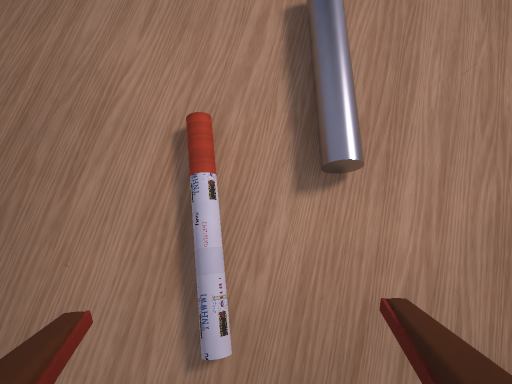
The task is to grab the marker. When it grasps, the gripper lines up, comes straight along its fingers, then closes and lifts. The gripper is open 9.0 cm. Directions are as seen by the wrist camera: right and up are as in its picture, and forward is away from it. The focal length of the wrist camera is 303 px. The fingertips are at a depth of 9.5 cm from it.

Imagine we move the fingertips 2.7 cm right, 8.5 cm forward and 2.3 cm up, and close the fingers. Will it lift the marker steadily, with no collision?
No

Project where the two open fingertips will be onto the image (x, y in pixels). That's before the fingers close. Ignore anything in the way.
(214, 218) and (365, 213)
